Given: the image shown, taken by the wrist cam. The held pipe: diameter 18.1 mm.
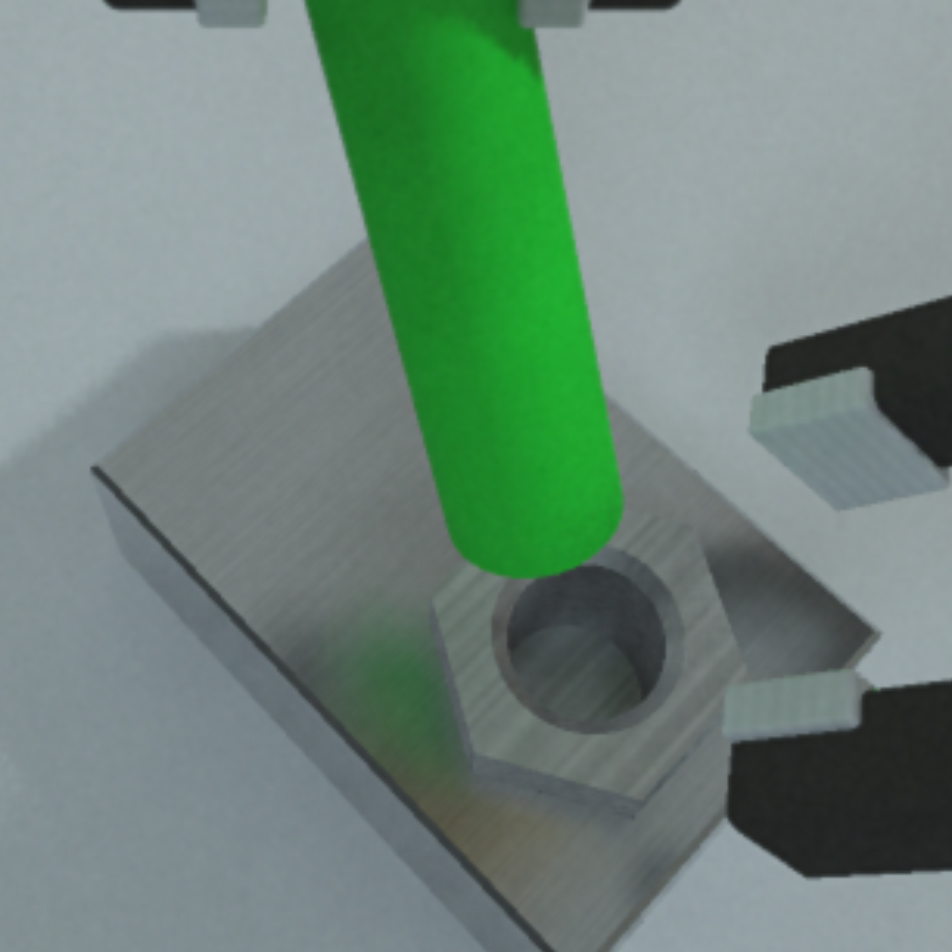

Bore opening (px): x=587, y=635
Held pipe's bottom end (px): x=534, y=509
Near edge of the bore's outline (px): x=570, y=713
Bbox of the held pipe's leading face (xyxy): [447, 445, 623, 578]
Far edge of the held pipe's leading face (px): x=560, y=446
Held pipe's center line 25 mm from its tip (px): x=491, y=320
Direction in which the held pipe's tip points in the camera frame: [0.21, 0.82, 0.53]
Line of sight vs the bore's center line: 19 degrees
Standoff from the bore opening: 32.0 mm
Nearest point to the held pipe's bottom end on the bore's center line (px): x=618, y=533

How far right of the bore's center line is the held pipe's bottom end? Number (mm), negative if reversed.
-8.7

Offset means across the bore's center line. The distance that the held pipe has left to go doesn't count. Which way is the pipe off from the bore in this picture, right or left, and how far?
Left, 8.7 mm

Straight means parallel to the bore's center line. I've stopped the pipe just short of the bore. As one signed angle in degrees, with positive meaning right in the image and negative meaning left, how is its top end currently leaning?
-18°

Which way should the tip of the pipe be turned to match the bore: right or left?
Left

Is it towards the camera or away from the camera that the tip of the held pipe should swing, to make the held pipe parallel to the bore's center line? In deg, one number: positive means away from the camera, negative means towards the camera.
19

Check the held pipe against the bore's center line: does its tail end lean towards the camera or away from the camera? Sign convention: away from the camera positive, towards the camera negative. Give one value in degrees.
19
